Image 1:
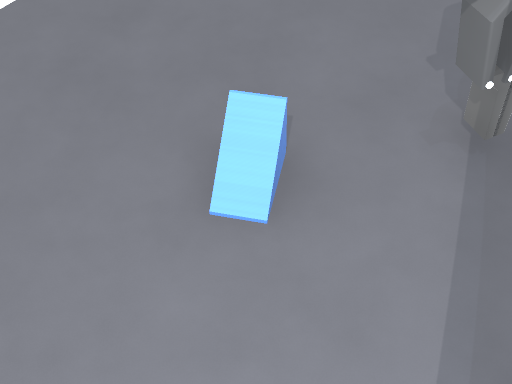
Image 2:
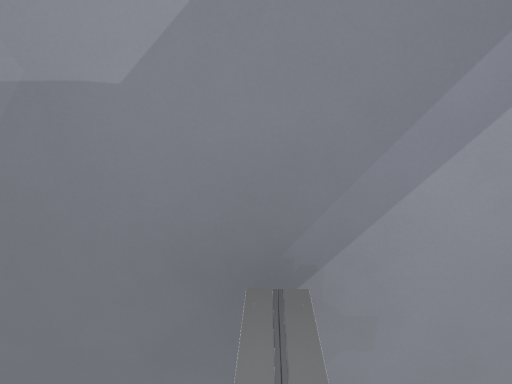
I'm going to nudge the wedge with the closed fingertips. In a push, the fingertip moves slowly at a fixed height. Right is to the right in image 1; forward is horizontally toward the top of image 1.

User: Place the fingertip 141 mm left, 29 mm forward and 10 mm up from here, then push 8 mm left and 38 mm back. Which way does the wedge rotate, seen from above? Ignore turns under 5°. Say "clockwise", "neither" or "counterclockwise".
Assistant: neither
